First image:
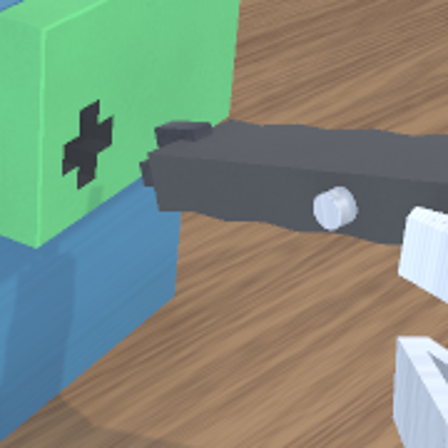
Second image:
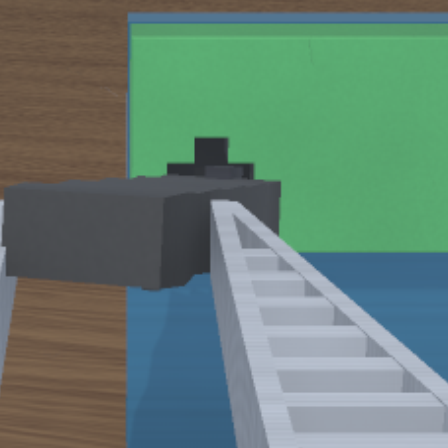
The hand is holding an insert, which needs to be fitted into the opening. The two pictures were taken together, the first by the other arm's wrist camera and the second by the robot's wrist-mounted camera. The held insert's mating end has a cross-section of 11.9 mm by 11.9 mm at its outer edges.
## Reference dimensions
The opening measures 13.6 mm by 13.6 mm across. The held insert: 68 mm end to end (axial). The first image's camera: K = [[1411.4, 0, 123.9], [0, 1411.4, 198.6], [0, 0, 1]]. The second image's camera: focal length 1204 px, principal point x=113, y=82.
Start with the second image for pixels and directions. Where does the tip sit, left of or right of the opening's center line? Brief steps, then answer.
Tip at x=229, y=207, opening at x=210, y=178
Gap along the axis ≈ 13.5 mm
Pushed straight in, it lands at x=221, y=174
Its miss has a component of 11.2 px right
Scale that way ≈ 6.45 px/mm
Offset = 11.2 / 6.45 = 1.7 mm
Answer: Right
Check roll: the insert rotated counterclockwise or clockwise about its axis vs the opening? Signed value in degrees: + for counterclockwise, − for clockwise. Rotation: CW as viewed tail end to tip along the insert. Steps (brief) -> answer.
Across its tip, its midline runs from x=227, y=246 to x=230, y=168
Matched to the opening, that would run from x=227, y=246 to x=230, y=168
So it's rolled about 0°
Answer: 0
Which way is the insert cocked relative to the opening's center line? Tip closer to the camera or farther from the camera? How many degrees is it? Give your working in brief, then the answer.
Tip at x=229, y=207
50 mm back along its center line: x=135, y=226
If it were straight, that would be at x=272, y=389
The difference has a component of 166.5 px closer to the camera
At about 8.7 px/mm, that's 166.5 / 8.7 = 19.1 mm
Its tail end leans asin(19.1 / 50) = 22° that way, so its tip points farther from the camera
Answer: 22° farther
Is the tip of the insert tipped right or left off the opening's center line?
Right
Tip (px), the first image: x=169, y=161
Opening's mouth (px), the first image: x=88, y=145
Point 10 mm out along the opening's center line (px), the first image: x=143, y=163
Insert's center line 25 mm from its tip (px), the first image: x=289, y=174
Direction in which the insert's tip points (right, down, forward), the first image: [-0.62, -0.09, 0.78]
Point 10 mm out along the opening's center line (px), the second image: x=215, y=203
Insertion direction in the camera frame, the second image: [0.00, -0.28, 0.96]
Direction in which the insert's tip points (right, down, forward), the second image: [0.29, 0.06, 0.96]
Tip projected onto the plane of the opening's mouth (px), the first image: x=94, y=136
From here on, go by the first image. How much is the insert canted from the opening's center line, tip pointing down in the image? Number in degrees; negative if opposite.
8
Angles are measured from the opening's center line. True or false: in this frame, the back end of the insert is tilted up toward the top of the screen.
True
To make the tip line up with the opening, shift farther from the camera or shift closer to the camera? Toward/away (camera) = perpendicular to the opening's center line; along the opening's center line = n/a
Closer
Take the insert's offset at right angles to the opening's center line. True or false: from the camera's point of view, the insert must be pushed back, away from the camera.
False
